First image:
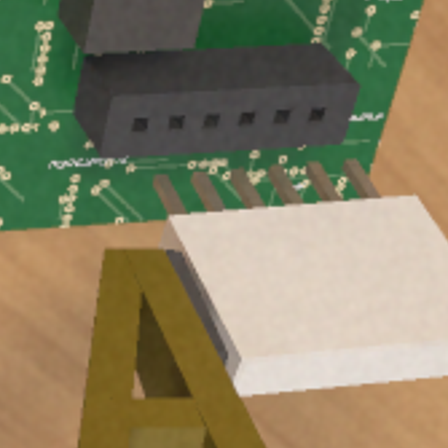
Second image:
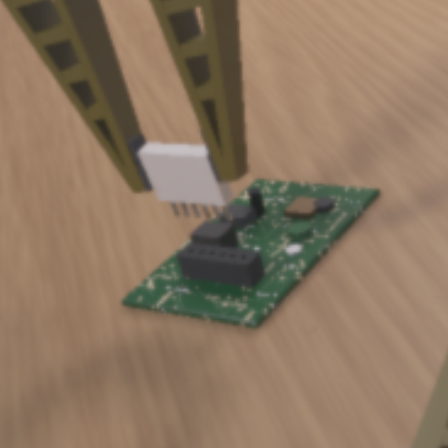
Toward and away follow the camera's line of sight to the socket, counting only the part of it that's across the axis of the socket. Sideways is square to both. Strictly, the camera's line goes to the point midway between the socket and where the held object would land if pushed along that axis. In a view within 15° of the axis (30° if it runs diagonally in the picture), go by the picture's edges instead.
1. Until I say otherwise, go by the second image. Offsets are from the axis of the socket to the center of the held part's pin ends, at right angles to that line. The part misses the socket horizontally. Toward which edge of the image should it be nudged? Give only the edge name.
right
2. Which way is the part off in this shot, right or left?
It's off to the left.
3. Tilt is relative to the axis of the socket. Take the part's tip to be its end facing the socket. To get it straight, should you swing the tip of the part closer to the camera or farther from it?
closer
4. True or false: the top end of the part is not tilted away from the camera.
True
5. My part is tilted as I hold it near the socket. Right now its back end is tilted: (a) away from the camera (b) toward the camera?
b
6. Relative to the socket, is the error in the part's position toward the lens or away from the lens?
Away from the lens
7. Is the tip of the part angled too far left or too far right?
Too far right
